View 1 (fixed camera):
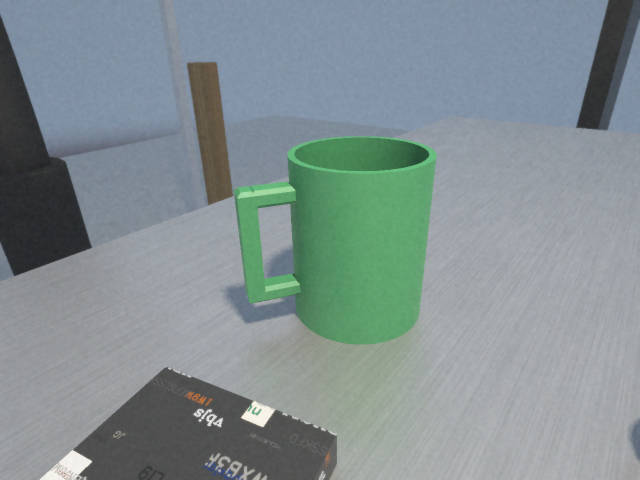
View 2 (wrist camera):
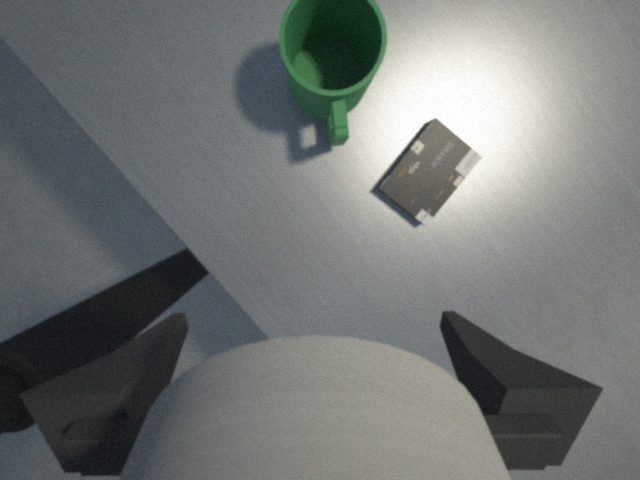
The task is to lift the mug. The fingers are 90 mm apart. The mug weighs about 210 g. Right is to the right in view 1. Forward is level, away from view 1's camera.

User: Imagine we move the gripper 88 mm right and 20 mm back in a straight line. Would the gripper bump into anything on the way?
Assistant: No.
